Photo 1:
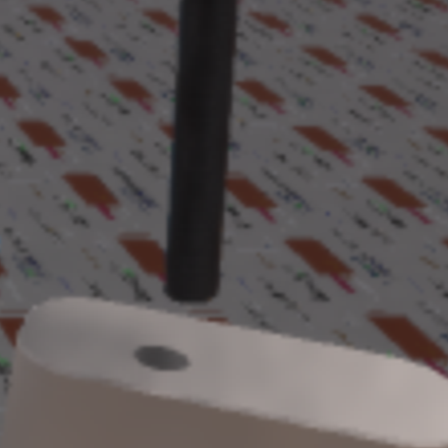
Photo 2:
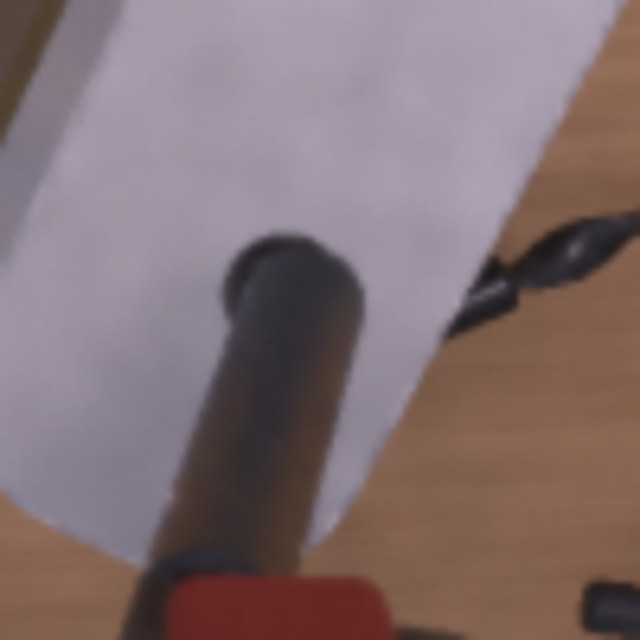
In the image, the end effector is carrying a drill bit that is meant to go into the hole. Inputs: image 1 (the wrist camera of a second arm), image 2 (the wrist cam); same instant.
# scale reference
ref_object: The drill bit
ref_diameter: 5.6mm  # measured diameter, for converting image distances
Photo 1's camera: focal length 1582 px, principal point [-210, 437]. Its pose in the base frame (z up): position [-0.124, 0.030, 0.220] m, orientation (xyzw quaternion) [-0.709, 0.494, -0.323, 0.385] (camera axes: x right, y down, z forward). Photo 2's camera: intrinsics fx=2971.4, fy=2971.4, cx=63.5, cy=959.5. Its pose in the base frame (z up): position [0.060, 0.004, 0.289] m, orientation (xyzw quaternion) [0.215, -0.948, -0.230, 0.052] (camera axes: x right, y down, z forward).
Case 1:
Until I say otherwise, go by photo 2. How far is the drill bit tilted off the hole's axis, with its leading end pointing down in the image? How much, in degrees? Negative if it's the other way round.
-4.6
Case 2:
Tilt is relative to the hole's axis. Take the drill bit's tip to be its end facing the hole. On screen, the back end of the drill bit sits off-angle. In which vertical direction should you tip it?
Up
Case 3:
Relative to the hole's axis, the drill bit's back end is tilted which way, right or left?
left
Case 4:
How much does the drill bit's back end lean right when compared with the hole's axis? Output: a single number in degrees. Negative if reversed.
-9.9
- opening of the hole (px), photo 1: [161, 358]
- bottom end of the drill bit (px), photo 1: [190, 297]
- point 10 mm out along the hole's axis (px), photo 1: [179, 272]
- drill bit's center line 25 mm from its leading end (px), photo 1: [206, 55]
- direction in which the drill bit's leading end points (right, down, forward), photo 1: [0.03, 0.94, 0.35]
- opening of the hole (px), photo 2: [283, 294]
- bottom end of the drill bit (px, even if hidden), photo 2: [305, 301]
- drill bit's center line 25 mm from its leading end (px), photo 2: [237, 517]
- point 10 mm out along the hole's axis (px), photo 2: [298, 351]
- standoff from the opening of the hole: 7.4 mm
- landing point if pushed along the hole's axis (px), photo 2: [294, 261]
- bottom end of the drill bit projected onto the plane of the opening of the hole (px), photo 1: [176, 360]
